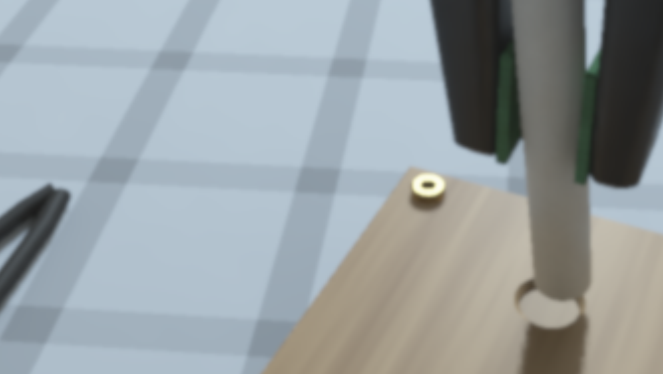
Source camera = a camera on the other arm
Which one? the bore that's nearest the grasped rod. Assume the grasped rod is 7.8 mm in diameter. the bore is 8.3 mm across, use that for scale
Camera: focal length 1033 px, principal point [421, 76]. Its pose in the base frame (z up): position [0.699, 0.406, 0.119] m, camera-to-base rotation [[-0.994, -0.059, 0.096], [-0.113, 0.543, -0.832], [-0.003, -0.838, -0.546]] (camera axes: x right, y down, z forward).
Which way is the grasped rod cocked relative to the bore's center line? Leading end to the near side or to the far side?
far side

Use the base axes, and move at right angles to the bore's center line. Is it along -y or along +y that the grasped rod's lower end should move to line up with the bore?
+y

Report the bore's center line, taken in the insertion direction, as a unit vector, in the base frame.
[0.00, 0.00, -1.00]

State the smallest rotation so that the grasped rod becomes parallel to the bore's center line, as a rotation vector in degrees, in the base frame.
[7, -6, 0]

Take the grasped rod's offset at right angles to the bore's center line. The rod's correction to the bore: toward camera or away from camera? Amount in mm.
Toward camera, 1.7 mm.

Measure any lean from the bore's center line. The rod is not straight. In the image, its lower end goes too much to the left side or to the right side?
right

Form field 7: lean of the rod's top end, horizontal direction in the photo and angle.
Left, 5°

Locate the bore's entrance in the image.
[549, 301]

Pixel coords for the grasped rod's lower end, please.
[562, 282]

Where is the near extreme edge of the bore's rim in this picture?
[547, 323]

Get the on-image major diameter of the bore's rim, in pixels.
61 px

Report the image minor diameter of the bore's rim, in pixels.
44 px

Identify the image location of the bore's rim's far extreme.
[551, 280]

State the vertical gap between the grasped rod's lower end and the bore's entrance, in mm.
2.2 mm

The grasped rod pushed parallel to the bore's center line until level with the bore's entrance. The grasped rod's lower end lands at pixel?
[561, 293]
